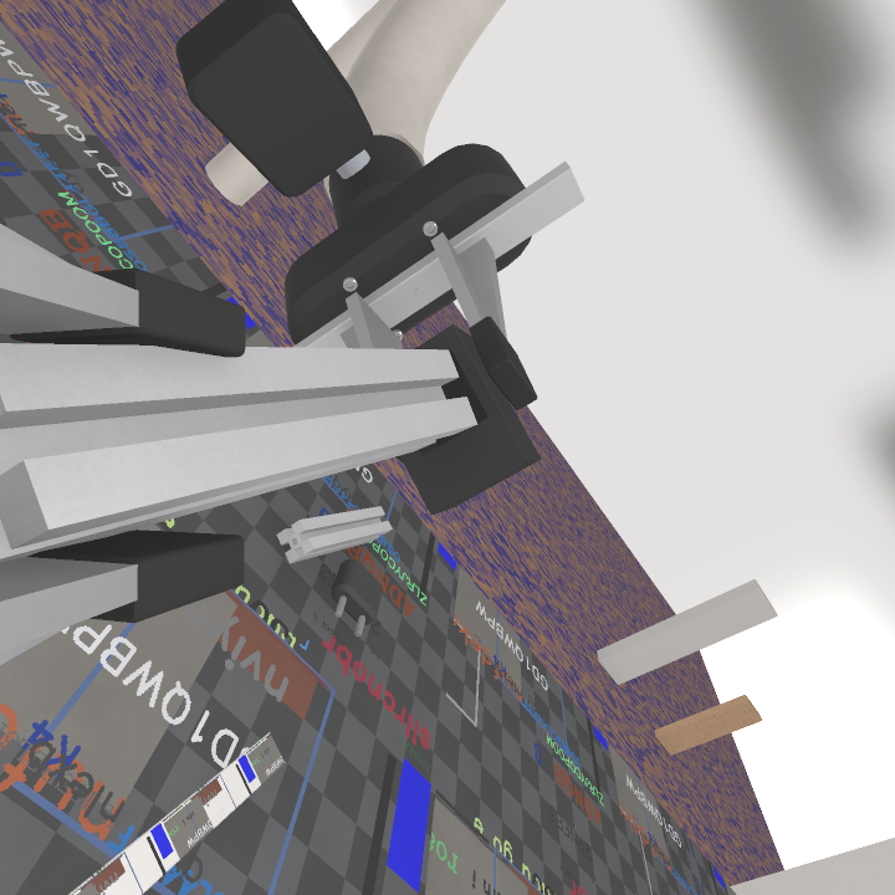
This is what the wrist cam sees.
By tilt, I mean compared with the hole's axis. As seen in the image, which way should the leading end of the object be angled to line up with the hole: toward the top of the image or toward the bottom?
bottom

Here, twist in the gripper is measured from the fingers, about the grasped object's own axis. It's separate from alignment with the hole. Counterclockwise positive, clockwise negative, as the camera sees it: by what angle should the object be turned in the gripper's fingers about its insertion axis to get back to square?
-20°

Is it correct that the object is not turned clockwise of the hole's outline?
No

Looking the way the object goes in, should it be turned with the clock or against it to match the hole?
Against it

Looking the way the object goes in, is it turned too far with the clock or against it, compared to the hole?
With it

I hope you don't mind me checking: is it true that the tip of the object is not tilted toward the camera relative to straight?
No

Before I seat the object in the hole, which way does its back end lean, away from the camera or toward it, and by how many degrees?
Away from the camera, by 8 degrees.

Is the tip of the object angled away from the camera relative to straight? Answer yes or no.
no
